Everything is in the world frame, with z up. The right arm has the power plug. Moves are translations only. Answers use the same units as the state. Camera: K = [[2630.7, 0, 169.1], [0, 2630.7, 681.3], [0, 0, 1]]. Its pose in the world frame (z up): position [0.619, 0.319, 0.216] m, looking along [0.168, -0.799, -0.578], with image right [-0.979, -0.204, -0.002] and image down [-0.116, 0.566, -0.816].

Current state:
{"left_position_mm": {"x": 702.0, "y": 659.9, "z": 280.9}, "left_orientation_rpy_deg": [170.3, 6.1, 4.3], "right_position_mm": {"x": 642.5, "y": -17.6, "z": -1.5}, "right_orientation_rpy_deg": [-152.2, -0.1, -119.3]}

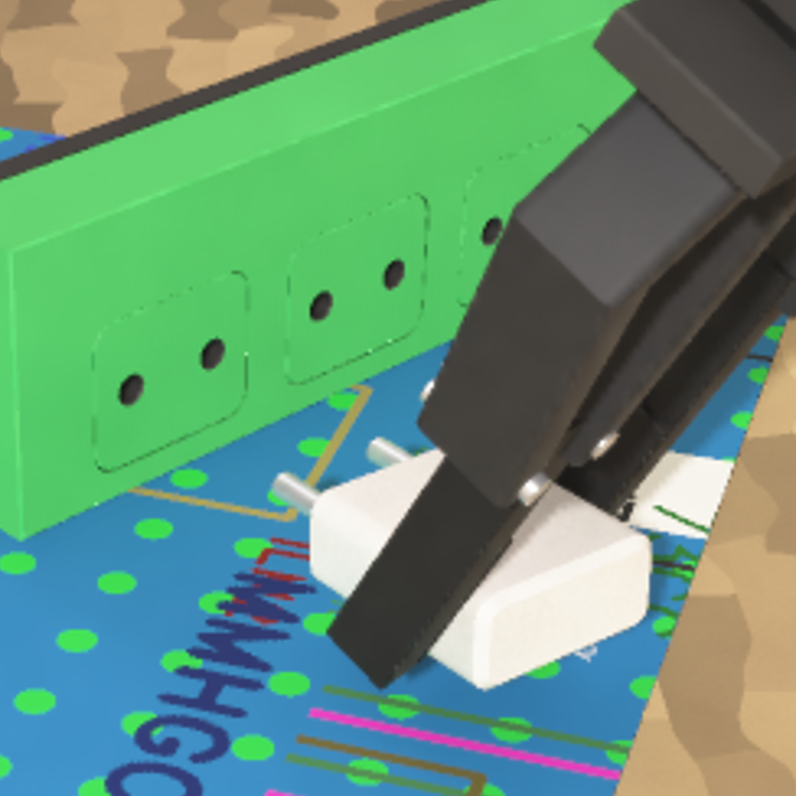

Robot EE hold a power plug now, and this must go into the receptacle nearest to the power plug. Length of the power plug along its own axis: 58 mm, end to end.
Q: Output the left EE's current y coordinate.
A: 659.9 mm
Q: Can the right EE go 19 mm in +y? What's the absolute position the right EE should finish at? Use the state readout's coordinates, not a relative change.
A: {"x": 642.5, "y": 1.4, "z": -1.5}
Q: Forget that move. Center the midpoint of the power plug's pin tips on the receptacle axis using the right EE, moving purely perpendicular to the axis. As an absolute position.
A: {"x": 638.3, "y": -23.3, "z": -5.2}
